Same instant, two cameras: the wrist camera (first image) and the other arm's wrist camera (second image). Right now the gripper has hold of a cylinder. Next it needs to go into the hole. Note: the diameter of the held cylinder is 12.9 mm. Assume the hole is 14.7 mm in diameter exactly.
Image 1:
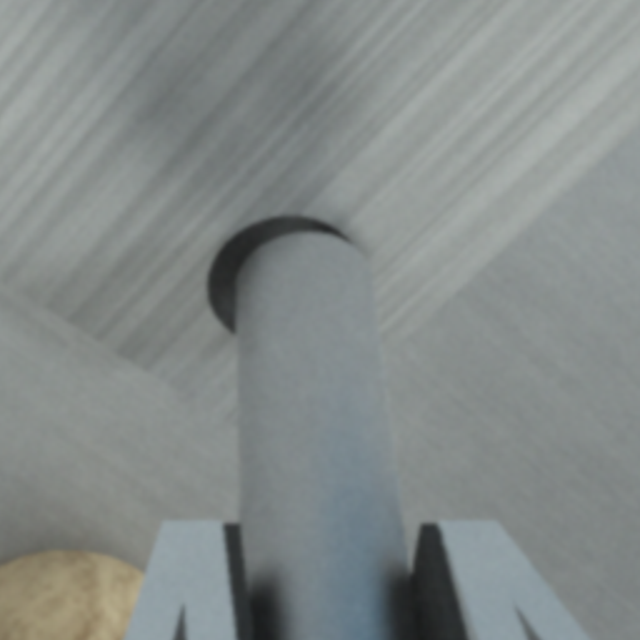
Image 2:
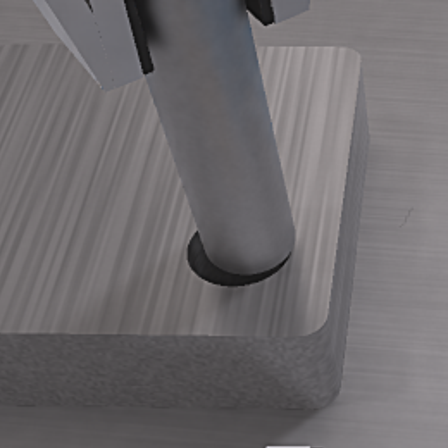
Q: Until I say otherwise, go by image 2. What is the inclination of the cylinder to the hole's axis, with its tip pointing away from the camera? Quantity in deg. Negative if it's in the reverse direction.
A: 6
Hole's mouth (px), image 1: (284, 283)
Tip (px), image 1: (304, 287)
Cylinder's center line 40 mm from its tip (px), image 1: (327, 622)
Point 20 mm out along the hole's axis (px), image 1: (307, 413)
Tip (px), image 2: (249, 237)
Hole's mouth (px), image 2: (239, 247)
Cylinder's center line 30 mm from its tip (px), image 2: (203, 71)
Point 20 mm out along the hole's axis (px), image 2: (210, 133)
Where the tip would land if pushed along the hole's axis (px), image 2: (250, 242)
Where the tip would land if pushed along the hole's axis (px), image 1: (303, 283)
